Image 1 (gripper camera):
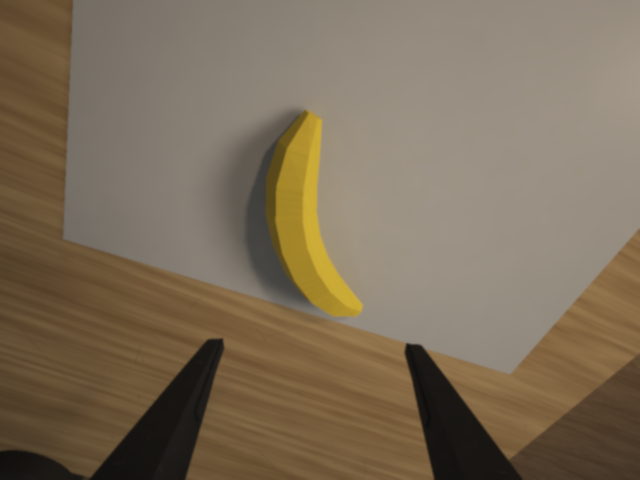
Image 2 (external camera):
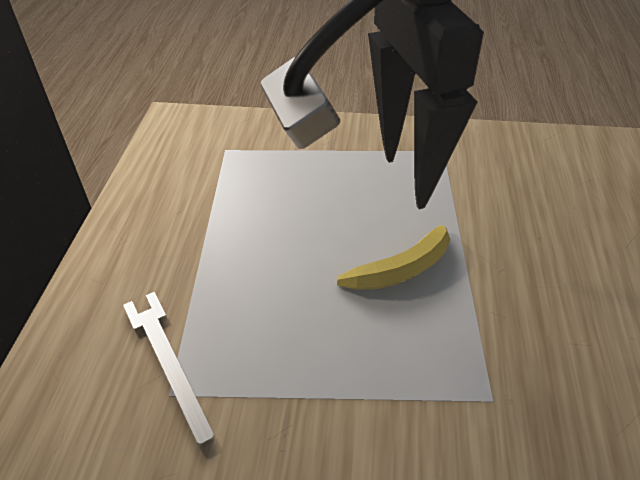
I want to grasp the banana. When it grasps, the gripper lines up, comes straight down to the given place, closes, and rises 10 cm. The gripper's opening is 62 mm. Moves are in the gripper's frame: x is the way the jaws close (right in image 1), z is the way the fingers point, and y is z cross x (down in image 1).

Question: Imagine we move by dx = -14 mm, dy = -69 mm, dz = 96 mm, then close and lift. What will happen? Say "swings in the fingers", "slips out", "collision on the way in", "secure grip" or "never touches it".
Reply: never touches it
